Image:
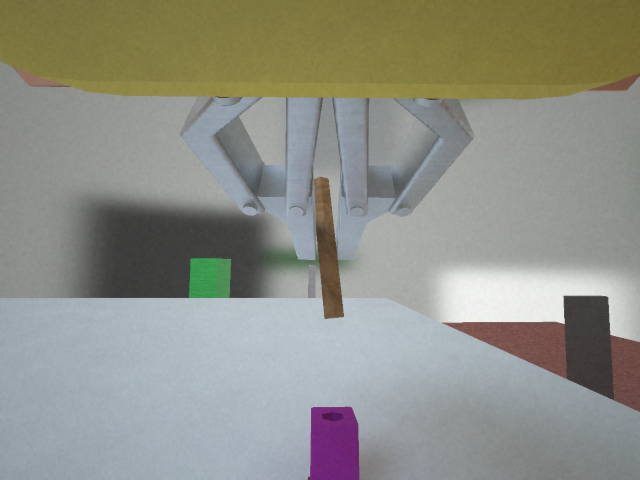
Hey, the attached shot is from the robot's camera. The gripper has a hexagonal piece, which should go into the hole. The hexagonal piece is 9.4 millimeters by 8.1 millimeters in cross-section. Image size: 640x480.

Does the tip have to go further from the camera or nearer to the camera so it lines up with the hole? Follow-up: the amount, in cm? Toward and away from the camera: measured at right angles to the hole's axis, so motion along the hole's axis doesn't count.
Further, 0.6 cm
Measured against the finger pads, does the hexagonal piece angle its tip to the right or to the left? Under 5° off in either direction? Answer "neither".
Right
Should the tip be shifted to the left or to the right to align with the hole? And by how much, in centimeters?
0.0 cm
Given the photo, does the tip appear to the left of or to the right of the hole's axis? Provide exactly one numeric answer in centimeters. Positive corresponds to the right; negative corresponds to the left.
0.0
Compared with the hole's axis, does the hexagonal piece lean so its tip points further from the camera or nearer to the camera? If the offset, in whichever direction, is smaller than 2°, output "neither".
Nearer
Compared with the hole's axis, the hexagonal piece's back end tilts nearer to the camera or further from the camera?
Further
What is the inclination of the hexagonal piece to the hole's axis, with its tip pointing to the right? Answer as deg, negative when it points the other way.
6
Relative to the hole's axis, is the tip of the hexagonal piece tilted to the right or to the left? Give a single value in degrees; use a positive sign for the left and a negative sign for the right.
-6
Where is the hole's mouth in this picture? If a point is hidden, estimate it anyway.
(333, 415)
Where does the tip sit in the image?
(334, 318)
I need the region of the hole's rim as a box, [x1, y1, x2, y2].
[322, 411, 344, 420]
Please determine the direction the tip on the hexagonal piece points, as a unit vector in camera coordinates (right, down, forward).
[0.10, 0.95, -0.28]
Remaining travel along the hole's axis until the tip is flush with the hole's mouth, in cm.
3.9 cm
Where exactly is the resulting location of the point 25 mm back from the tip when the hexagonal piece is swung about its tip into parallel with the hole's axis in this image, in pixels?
(334, 258)
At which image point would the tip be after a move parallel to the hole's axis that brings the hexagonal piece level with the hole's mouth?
(334, 421)
